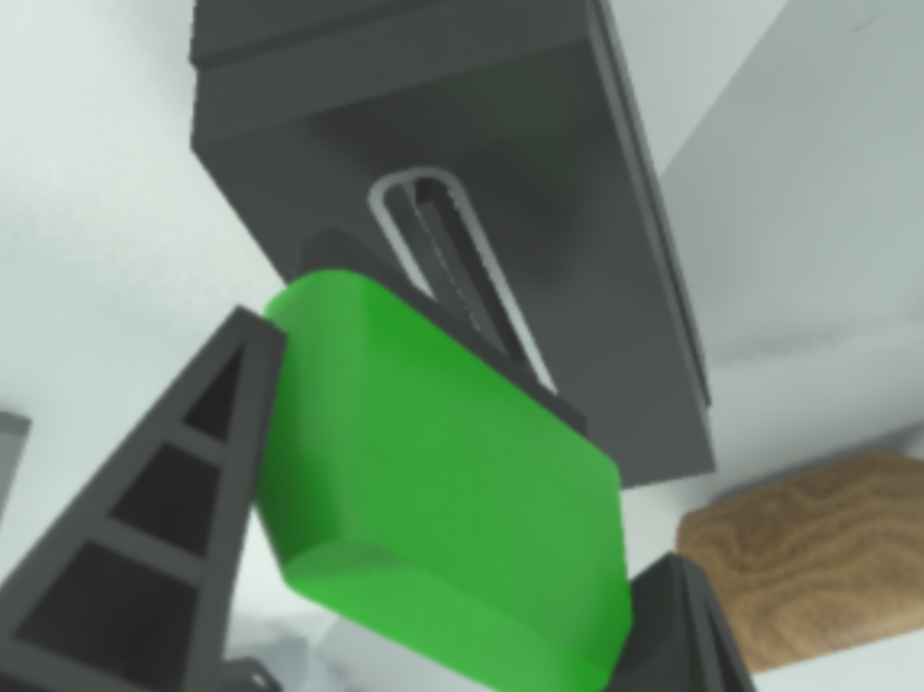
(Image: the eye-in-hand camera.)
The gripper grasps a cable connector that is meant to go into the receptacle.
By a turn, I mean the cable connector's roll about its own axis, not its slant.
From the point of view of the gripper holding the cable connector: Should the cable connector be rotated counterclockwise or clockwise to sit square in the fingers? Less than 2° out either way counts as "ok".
counterclockwise

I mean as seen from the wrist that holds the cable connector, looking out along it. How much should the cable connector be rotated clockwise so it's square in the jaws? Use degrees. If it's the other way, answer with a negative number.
-12
